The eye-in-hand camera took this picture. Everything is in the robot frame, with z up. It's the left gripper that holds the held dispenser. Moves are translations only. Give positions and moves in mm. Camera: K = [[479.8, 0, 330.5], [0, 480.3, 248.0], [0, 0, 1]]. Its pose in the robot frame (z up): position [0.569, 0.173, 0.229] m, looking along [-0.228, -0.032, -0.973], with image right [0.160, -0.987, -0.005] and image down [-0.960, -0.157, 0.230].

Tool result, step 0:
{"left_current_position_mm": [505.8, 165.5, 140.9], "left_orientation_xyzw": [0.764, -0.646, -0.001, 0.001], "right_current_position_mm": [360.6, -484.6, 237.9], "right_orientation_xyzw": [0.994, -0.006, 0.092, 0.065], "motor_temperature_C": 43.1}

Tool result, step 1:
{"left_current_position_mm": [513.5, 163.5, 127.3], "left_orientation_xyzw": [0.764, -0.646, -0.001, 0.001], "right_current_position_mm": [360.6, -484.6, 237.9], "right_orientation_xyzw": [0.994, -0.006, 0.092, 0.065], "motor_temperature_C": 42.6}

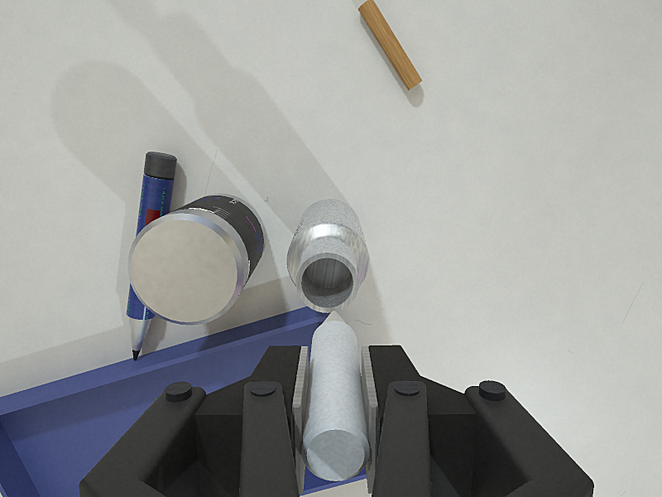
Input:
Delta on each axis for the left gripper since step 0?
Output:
[7.7, -2.0, -13.6]
